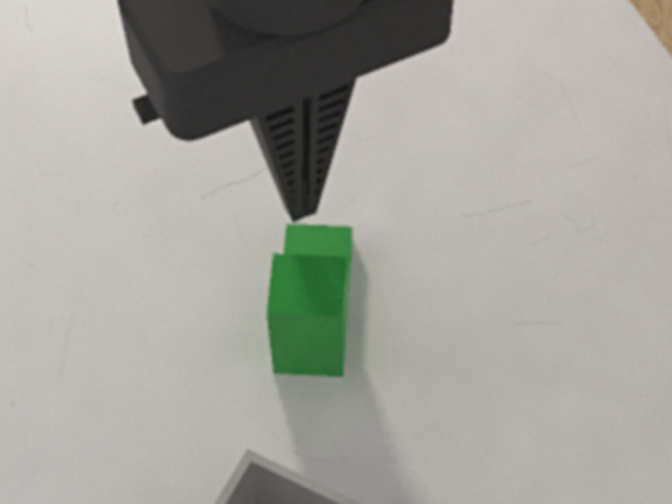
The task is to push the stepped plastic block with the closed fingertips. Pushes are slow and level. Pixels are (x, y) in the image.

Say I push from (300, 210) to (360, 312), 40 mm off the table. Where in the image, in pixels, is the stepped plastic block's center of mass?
(310, 306)

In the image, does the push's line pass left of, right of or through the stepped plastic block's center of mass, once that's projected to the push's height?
Right of it

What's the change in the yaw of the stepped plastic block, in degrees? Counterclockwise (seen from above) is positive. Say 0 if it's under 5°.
-37
